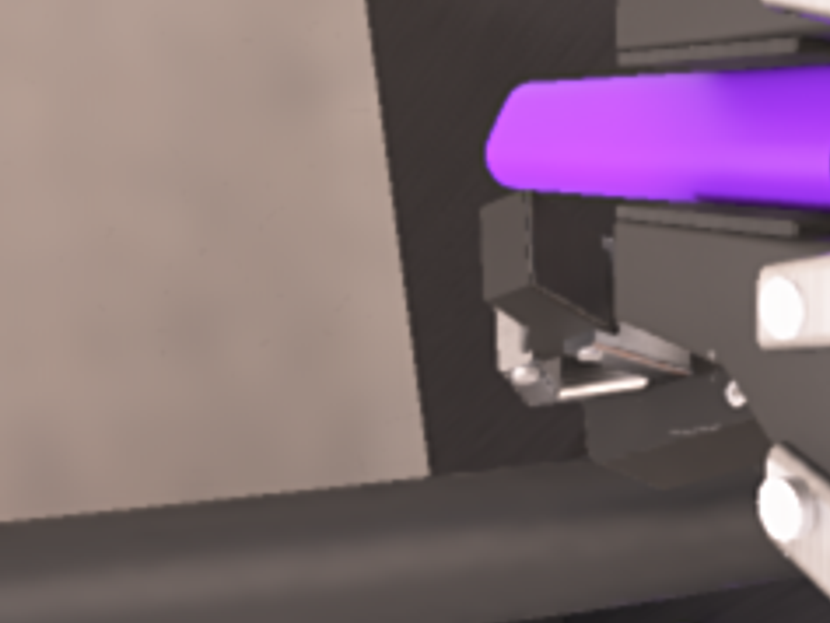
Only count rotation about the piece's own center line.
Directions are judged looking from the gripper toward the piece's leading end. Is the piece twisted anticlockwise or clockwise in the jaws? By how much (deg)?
27° clockwise
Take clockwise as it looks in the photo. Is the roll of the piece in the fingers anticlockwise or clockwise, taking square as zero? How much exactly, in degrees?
27° clockwise
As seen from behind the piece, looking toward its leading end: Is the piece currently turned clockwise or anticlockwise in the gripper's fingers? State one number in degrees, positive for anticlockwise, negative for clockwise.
-27
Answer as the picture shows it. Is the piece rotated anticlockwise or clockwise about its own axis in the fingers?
Clockwise
